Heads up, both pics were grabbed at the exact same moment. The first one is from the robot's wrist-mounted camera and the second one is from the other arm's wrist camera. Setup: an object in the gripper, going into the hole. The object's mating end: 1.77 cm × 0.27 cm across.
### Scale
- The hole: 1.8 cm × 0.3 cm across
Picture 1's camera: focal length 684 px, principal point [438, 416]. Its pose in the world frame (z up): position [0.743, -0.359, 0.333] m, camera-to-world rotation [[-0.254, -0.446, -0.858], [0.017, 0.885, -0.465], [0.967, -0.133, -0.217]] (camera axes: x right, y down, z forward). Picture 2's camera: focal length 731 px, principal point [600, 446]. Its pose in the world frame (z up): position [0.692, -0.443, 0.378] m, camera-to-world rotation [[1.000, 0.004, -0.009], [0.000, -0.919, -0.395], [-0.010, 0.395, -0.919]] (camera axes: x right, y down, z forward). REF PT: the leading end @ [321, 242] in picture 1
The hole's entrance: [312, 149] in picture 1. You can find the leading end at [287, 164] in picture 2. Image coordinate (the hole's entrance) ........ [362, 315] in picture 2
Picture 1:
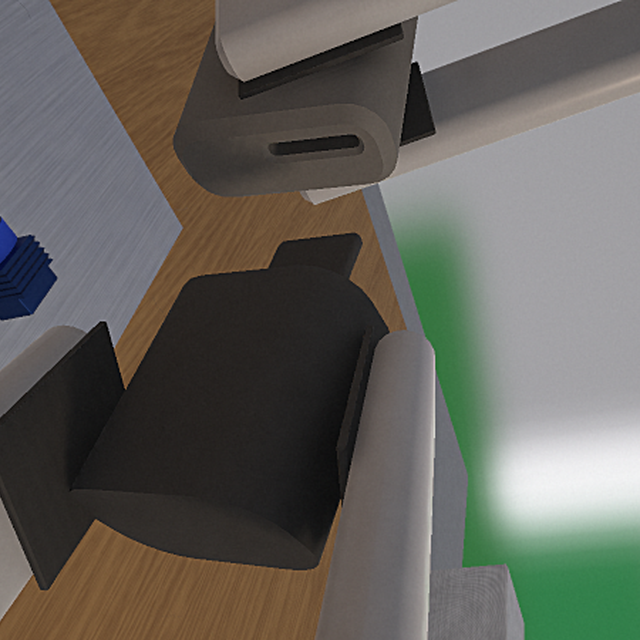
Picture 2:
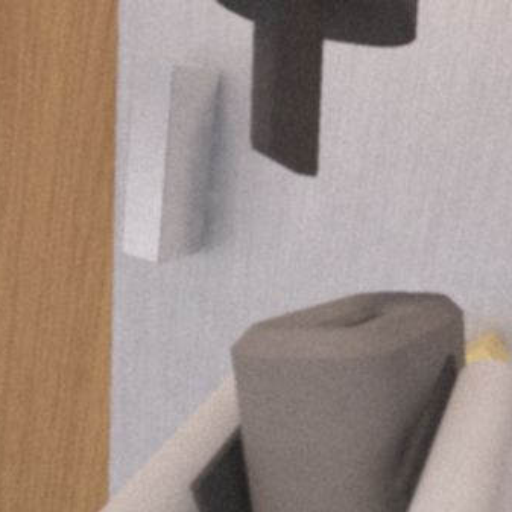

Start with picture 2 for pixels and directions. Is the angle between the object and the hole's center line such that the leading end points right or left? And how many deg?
left, 7.8°
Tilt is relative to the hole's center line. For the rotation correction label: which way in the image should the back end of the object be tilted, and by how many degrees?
Left, 7.8°
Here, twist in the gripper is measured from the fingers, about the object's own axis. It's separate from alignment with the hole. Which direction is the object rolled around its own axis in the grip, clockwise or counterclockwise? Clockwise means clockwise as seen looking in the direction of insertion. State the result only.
counterclockwise
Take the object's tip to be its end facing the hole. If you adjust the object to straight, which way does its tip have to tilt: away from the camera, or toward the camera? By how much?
Away from the camera, 5.3 degrees
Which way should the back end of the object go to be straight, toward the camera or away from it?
Toward the camera, by 5.3°.
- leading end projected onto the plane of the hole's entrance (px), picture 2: [303, 316]
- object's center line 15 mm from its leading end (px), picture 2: [292, 21]
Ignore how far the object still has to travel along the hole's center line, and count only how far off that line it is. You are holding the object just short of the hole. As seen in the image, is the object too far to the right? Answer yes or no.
No
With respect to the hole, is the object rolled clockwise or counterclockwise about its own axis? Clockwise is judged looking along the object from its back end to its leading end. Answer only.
counterclockwise
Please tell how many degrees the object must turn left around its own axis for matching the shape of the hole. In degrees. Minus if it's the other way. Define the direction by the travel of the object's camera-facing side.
9.7
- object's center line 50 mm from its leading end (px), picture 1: [214, 482]
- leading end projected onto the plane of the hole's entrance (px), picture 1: [334, 174]
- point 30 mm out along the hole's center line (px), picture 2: [339, 42]
